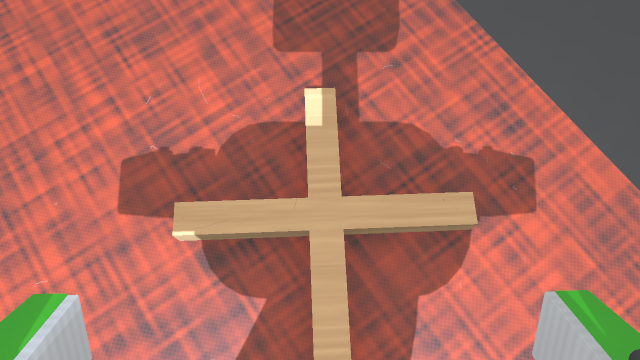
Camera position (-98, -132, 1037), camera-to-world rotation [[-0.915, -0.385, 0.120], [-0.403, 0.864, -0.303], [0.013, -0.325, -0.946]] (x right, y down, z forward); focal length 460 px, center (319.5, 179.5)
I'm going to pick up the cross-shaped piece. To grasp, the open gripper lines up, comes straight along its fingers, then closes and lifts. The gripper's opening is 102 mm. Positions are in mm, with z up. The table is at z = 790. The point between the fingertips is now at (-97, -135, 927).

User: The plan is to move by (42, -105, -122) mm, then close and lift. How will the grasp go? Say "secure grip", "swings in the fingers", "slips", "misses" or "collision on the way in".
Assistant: secure grip

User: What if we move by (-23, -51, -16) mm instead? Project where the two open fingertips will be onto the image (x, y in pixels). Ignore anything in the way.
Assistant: (281, 189) and (636, 188)

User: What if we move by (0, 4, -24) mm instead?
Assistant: (119, 342) and (492, 339)
